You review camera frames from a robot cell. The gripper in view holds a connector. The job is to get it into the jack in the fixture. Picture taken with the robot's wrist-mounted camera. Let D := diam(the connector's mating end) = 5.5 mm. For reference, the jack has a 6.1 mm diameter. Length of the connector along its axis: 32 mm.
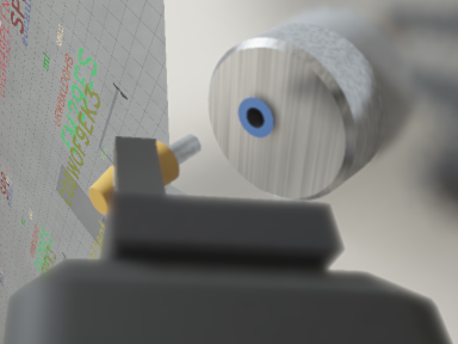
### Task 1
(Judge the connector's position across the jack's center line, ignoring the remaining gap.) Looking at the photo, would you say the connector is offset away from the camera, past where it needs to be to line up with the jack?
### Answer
Yes

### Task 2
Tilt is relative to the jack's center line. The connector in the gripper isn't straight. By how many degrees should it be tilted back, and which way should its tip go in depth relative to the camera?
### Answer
2°, tip away from the camera

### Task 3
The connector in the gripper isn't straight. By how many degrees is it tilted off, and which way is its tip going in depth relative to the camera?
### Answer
2°, tip toward the camera

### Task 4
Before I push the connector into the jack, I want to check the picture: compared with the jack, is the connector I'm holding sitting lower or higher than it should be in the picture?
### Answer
higher

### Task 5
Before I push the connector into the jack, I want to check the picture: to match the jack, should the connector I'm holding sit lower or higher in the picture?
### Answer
lower

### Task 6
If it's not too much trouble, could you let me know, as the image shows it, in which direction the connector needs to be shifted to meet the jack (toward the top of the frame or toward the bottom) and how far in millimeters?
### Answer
Toward the bottom of the frame, 2.1 mm
